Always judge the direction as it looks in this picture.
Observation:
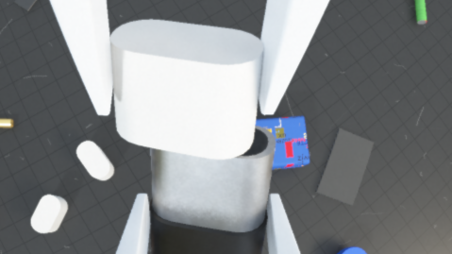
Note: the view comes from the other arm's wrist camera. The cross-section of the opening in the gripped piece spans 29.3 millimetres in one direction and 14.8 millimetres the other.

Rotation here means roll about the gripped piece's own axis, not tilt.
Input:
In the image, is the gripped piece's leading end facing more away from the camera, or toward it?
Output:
Away
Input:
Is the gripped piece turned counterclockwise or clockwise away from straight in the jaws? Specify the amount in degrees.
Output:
Clockwise, 17.0°
